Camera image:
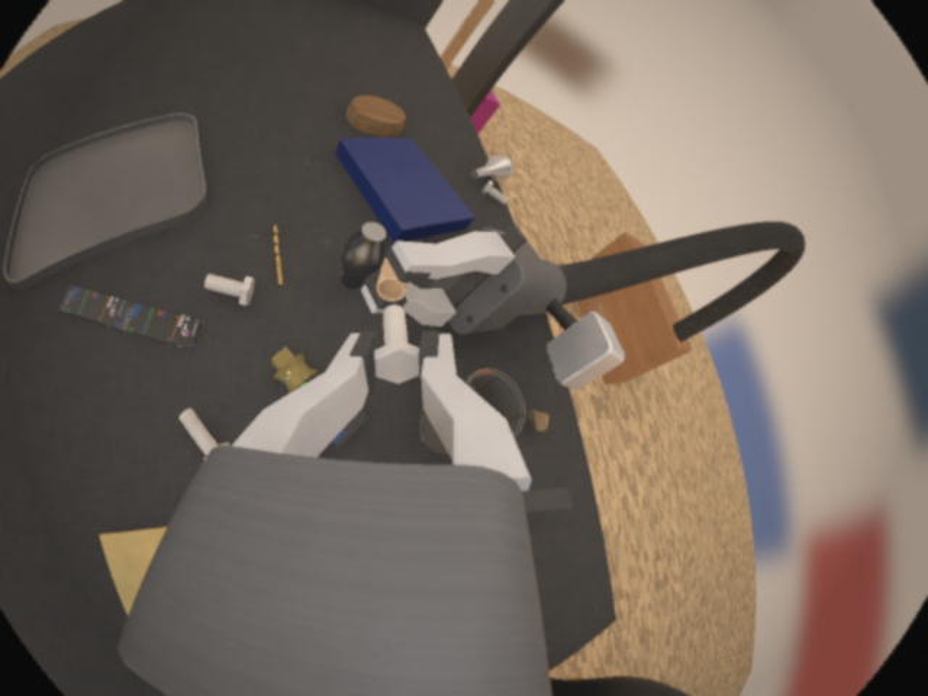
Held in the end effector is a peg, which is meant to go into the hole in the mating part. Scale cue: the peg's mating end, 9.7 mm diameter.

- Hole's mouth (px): (390, 290)
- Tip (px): (393, 313)
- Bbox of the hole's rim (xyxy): [379, 280, 402, 299]
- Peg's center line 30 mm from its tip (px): (398, 362)
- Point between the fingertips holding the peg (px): (400, 351)
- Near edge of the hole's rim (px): (392, 280)
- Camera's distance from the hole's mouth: 16.5 cm
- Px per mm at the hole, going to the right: 2.0
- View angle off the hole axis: 39 degrees
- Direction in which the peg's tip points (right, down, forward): [-0.20, -0.69, 0.70]
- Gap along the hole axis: 16.5 mm
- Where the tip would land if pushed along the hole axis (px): (398, 291)
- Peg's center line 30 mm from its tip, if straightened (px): (383, 364)
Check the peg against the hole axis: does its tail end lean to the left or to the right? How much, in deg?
Right, 10 degrees
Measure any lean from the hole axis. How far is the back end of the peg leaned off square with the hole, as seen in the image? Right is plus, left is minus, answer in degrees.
10°
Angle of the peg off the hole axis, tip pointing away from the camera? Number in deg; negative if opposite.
5
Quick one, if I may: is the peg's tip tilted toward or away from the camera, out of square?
Away
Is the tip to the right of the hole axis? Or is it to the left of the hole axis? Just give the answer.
Right
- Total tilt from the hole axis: 11 degrees
